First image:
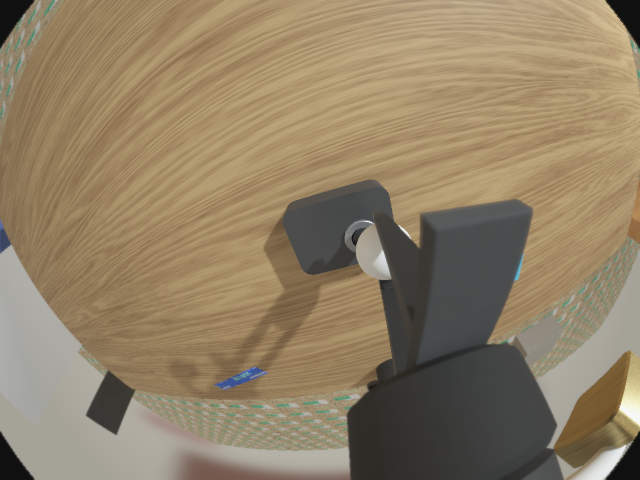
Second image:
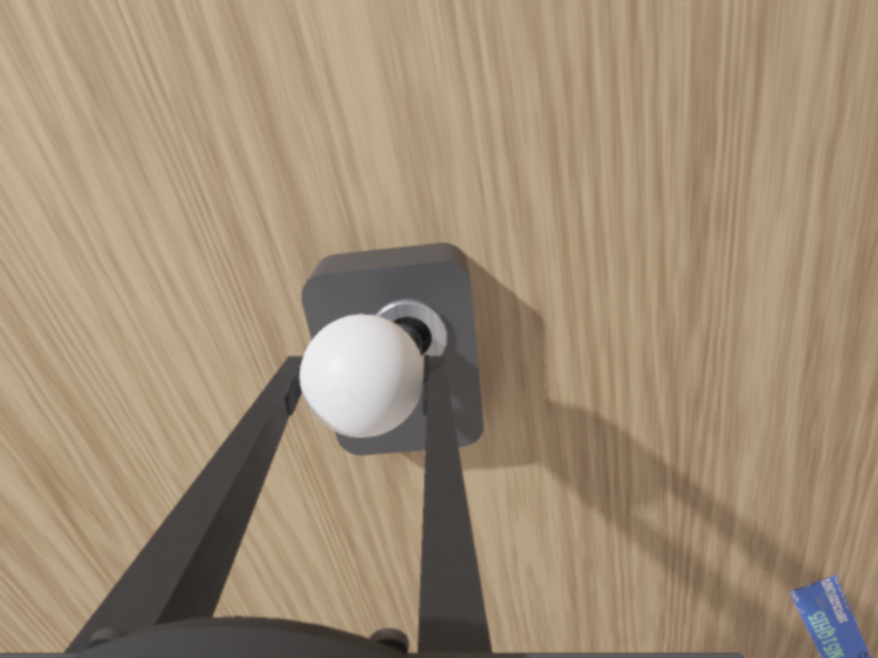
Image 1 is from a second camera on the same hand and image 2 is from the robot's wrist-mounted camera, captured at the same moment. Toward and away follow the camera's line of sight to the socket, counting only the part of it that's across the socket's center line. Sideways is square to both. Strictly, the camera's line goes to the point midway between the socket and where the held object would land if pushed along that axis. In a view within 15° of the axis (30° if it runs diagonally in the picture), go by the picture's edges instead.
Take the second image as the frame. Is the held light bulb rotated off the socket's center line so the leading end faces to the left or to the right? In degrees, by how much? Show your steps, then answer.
Leading end at [401, 344]
50 mm back along its center line: [348, 387]
If it were straight, that would be at [390, 427]
The difference has a component of 46.2 px to the left
At about 3.49 px/mm, that's 46.2 / 3.49 = 13.2 mm
Its tail end leans asin(13.2 / 50) = 15° that way, so its leading end points to the right
Answer: 15 degrees right
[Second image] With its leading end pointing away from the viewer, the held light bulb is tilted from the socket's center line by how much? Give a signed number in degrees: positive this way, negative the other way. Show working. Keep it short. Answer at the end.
Leading end at [401, 344]
50 mm back along its center line: [348, 387]
If it were straight, that would be at [390, 427]
The difference has a component of 29.3 px toward the viewer
At about 2.83 px/mm, that's 29.3 / 2.83 = 10.4 mm
Its tail end leans asin(10.4 / 50) = 12° that way, so its leading end points away from the viewer
Answer: 12
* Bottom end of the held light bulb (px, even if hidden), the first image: [362, 238]
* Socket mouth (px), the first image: [362, 238]
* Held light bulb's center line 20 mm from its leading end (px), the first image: [372, 244]
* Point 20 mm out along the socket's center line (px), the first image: [367, 250]
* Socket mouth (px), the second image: [408, 338]
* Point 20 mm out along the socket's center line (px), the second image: [405, 364]
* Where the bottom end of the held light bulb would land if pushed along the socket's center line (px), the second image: [402, 339]
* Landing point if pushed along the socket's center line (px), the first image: [361, 235]
